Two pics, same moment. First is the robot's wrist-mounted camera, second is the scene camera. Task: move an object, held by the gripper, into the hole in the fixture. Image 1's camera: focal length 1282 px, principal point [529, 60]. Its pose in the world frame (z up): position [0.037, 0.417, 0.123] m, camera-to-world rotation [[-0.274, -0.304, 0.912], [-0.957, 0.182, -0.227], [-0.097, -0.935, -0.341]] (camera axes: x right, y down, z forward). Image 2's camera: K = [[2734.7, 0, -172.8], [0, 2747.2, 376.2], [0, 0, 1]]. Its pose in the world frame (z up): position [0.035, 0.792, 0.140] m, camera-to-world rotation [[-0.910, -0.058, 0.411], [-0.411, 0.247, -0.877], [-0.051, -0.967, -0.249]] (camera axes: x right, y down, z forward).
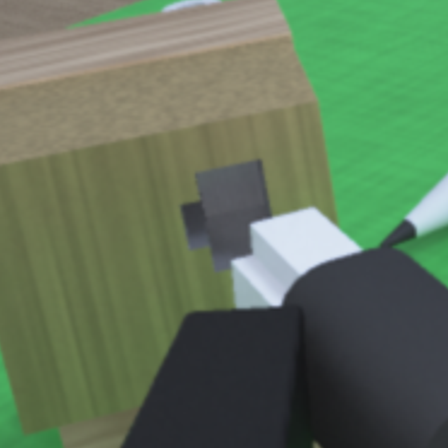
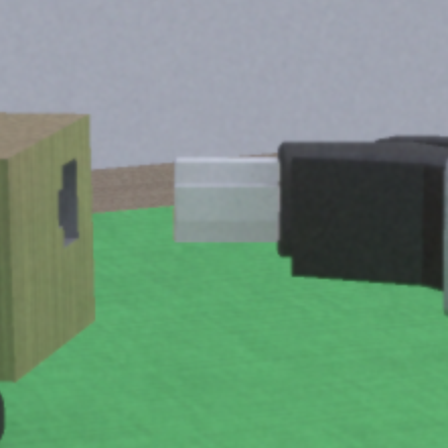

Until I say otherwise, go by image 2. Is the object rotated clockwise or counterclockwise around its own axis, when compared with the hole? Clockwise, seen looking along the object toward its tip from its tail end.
Clockwise

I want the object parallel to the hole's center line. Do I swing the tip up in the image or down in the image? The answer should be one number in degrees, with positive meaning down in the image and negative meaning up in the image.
-1.4

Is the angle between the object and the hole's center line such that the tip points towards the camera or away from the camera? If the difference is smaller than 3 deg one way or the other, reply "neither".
Towards

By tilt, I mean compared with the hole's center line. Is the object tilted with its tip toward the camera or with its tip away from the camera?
It's tilted 15.4° with its tip toward the camera.

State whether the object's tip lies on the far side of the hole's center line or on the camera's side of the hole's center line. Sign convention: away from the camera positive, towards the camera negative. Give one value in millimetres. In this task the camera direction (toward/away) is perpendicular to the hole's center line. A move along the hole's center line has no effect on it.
3.2

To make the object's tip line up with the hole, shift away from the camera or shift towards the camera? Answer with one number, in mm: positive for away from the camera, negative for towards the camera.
-3.2
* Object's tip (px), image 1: [285, 267]
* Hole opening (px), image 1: [238, 216]
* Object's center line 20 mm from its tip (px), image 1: [375, 358]
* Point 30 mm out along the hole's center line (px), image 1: [270, 355]
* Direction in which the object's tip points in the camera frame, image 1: [-0.54, -0.26, 0.80]
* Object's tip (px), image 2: [174, 199]
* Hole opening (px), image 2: [70, 202]
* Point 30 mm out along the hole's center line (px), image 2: [271, 208]
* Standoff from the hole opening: 14.8 mm
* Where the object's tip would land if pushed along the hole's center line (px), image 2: [77, 196]
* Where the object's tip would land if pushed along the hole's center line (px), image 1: [268, 207]

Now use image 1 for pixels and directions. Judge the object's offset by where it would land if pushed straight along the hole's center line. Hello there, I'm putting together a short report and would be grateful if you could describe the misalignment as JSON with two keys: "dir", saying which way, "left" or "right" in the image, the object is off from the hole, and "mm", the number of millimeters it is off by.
{"dir": "right", "mm": 3.3}

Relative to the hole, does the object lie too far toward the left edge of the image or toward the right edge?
It lies too far toward the right edge.
